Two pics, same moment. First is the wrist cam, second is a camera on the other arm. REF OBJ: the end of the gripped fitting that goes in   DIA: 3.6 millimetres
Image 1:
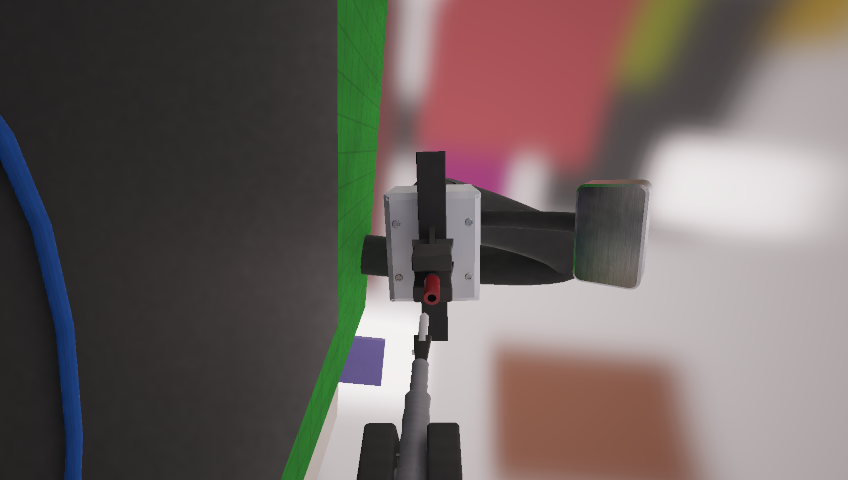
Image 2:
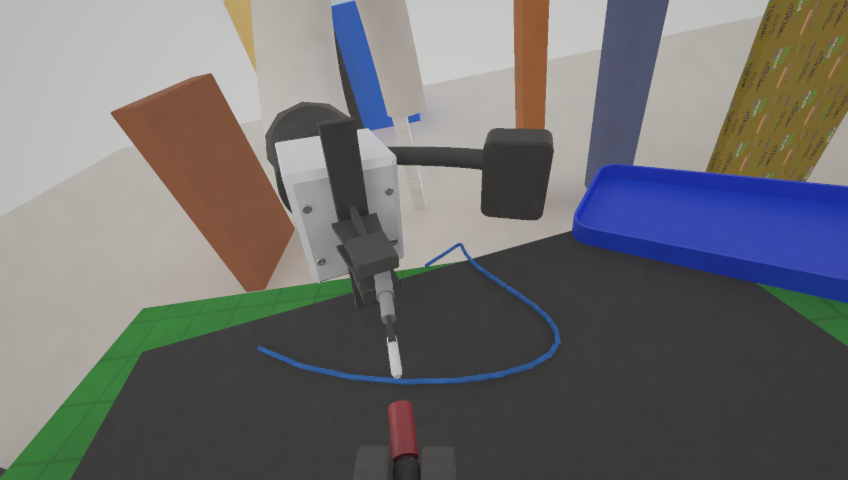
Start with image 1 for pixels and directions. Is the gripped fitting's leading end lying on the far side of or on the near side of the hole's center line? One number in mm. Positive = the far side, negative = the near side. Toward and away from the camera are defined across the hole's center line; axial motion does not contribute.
+0.1

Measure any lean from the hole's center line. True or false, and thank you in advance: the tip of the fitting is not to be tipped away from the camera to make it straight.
False

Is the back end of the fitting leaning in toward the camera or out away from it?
away
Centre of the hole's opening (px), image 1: (431, 298)
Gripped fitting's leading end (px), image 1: (424, 314)
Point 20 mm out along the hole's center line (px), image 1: (431, 329)
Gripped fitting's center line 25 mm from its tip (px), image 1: (420, 364)
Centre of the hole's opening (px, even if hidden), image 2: (400, 407)
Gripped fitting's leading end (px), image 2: (397, 376)
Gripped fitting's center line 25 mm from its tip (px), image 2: (388, 319)
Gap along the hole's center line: 11.5 mm
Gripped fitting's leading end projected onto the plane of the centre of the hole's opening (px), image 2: (401, 411)
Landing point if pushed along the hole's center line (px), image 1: (425, 298)

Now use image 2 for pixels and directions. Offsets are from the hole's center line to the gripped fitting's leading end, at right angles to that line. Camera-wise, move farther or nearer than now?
Nearer

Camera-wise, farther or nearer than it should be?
Farther
